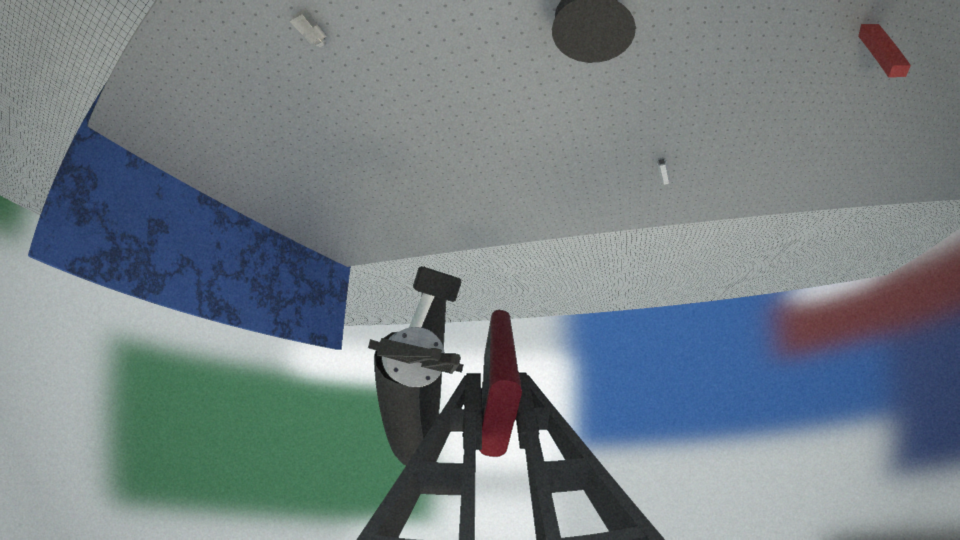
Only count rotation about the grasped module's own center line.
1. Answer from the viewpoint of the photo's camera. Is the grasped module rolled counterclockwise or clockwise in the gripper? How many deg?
clockwise, 9 deg
